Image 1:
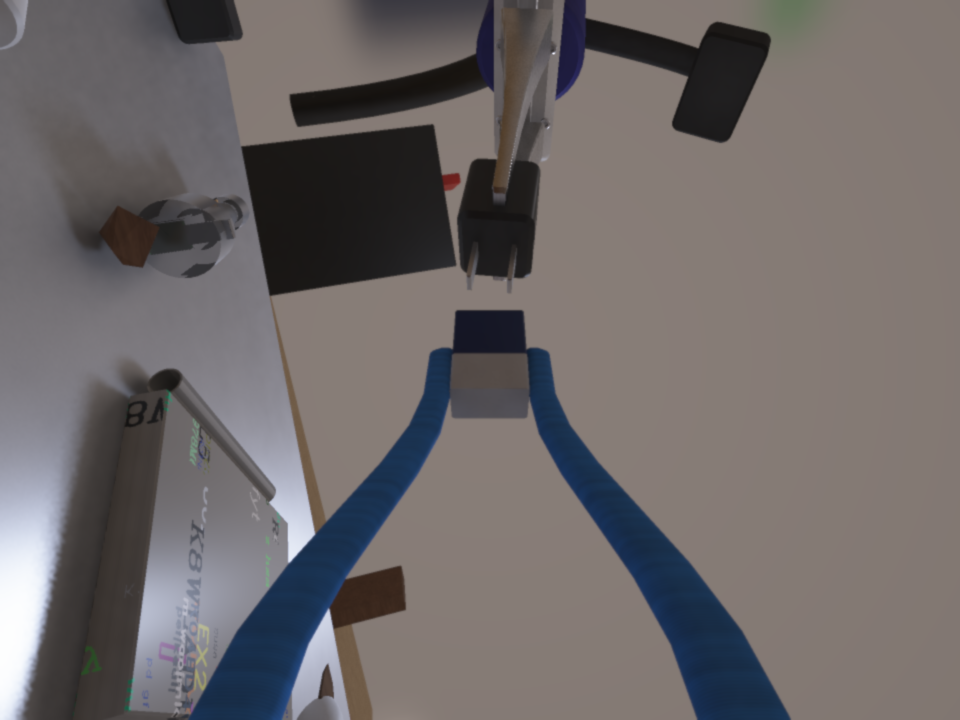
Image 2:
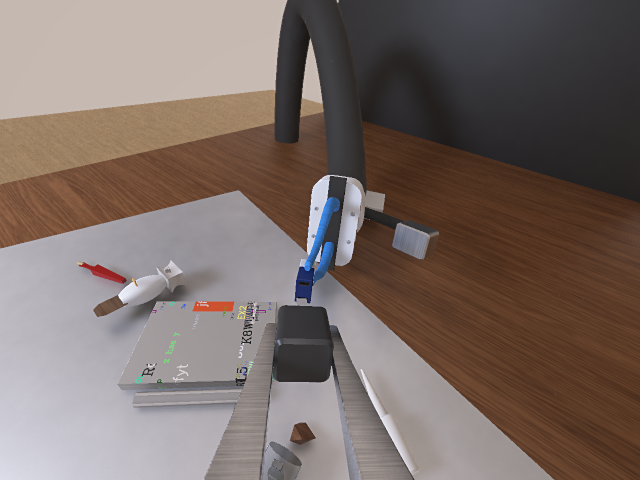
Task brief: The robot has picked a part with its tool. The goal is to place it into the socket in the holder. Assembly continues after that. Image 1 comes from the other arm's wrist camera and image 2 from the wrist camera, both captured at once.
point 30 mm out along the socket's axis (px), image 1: (489, 263)
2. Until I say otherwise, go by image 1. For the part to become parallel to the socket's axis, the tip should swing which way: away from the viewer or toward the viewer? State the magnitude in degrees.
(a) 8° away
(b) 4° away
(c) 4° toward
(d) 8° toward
d
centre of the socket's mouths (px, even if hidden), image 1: (489, 324)
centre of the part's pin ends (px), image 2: (300, 308)
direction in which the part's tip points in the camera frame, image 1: [-0.12, 0.79, -0.60]
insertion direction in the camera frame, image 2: [0.05, -0.40, 0.92]
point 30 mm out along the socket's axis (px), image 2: (298, 320)
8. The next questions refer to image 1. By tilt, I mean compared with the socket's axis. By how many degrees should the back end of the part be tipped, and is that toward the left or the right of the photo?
7°, toward the left.
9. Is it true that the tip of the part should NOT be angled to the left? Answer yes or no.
yes
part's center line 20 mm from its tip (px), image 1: (496, 243)
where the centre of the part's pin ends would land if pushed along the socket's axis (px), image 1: (489, 323)
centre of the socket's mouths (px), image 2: (303, 291)
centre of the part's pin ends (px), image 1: (489, 285)
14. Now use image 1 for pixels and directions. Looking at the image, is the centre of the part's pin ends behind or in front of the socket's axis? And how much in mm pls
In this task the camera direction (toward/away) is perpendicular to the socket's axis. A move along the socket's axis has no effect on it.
0 mm
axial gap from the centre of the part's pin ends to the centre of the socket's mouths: 18 mm
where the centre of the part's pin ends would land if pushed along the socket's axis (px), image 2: (303, 291)
